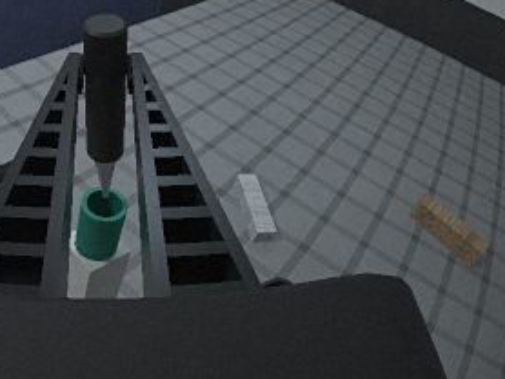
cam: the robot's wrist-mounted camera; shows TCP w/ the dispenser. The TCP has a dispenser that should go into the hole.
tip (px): [105, 196]
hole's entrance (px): [104, 203]
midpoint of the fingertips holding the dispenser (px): [105, 60]
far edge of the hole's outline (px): [107, 190]
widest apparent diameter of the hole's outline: 37 px
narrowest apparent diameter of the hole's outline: 27 px
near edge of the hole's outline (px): [101, 217]
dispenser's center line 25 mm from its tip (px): [105, 154]
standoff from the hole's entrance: 3 mm
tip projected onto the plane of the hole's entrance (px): [104, 200]
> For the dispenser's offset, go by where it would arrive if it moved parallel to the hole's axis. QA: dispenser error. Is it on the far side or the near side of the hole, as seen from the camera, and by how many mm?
Far side, 2 mm
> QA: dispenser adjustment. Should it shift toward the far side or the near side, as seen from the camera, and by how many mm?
Near side, 2 mm
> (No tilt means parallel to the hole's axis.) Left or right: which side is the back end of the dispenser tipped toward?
Left
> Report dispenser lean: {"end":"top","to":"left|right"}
{"end":"top","to":"left"}
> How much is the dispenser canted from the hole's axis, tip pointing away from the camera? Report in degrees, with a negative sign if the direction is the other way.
4
